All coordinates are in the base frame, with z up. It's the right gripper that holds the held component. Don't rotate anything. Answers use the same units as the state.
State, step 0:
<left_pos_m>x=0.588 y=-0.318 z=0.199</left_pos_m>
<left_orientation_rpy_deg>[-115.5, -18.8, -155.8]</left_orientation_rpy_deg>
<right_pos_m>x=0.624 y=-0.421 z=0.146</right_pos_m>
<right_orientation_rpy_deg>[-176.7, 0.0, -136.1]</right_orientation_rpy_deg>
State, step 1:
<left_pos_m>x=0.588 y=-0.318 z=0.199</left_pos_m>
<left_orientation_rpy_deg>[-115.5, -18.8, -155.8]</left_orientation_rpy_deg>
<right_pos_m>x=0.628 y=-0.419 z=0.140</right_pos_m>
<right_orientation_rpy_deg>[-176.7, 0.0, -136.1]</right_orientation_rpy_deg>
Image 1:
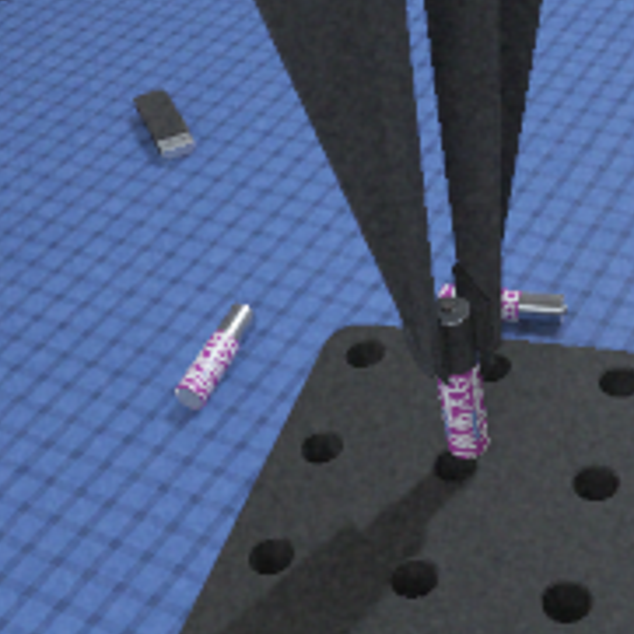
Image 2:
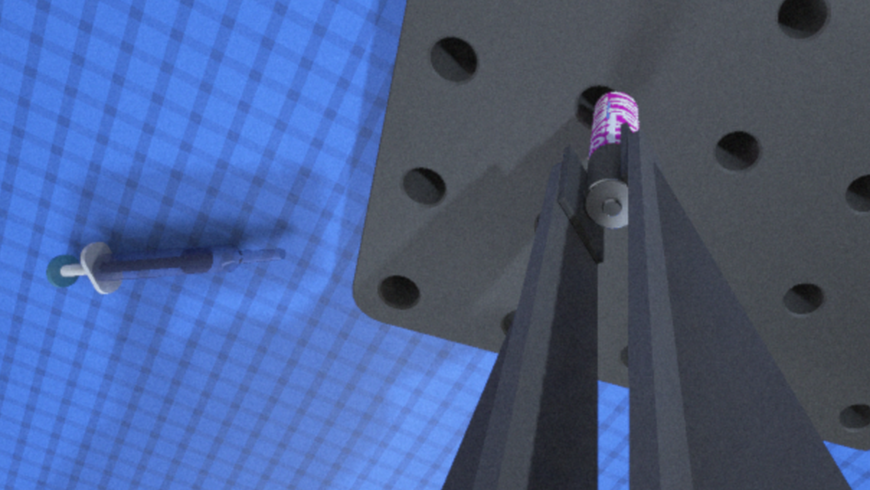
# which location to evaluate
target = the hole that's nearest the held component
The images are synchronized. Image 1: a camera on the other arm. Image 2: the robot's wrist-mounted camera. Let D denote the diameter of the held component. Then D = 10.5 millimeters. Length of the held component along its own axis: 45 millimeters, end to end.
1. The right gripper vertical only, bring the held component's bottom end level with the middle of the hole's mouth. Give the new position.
x=0.628 y=-0.419 z=0.135
